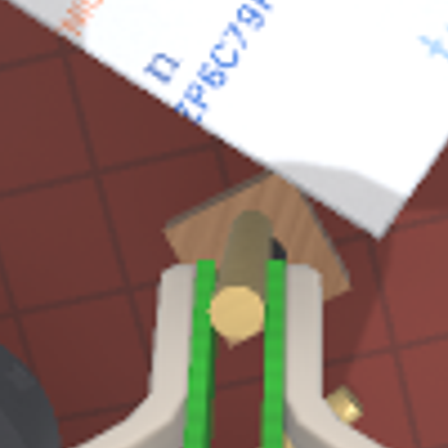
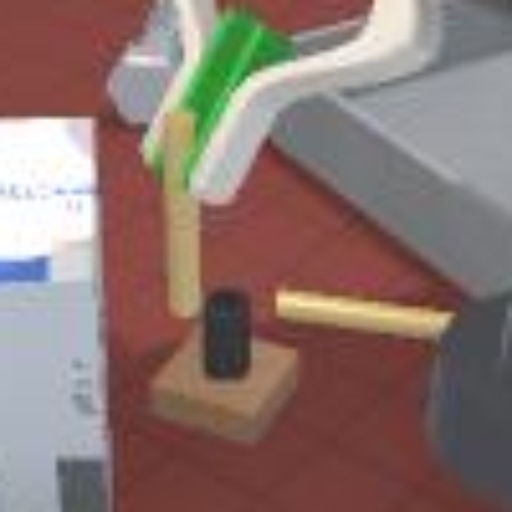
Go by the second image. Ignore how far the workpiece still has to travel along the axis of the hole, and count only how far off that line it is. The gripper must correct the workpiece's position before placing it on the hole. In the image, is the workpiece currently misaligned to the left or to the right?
To the left
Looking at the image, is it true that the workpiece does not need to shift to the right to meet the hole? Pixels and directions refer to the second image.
No
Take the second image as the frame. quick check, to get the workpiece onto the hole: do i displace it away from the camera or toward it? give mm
away from the camera, 5.7 mm
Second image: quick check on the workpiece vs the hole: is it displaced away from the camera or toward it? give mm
toward the camera, 5.7 mm
